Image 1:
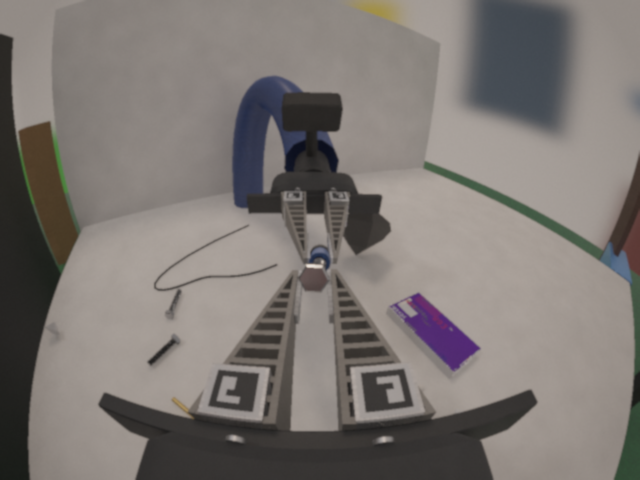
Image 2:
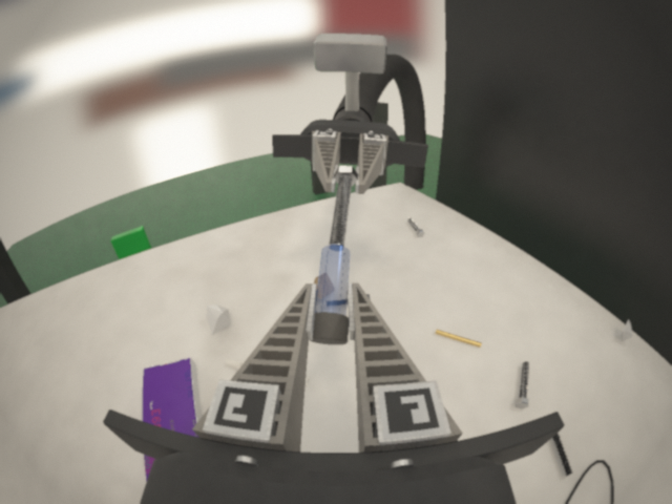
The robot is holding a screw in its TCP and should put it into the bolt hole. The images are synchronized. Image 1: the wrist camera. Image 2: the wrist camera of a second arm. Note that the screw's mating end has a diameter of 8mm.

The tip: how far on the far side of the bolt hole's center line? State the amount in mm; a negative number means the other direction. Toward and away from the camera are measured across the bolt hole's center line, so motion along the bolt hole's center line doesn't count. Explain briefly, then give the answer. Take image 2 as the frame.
Tip at [336, 248], bolt hole at [336, 251]
Gap along the axis ≈ 2.1 mm
Pushed straight in, it lands at [335, 251]
Its miss has a component of 0.1 px away from the camera
Scale that way ≈ 0.93 px/mm
Offset = 0.1 / 0.93 = 0.1 mm
=> 0.1

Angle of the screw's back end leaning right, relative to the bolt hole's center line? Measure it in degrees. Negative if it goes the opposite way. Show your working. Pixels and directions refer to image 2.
Tip at [336, 248]
50 mm back along its center line: [346, 173]
If it were straight, that would be at [343, 174]
The difference has a component of 3.2 px right
At about 1.69 px/mm, that's 3.2 / 1.69 = 1.9 mm
Its back end leans asin(1.9 / 50) = 2° that way, so its tip points left
=> 2

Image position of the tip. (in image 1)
[319, 263]

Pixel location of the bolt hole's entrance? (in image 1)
[319, 263]

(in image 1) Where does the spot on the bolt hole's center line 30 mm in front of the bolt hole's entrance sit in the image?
[318, 271]

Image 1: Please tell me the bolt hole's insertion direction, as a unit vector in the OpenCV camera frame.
[0.00, -0.05, 1.00]

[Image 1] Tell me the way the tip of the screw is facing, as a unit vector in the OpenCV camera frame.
[0.03, -0.03, 1.00]

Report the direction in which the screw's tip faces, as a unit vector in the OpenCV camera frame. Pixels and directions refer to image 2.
[-0.11, 0.89, -0.45]

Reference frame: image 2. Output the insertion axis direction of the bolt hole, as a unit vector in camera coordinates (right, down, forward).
[-0.07, 0.88, -0.47]

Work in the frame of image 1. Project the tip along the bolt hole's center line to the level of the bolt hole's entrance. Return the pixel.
[319, 263]

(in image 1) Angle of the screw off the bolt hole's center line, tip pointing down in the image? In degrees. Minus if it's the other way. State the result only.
1
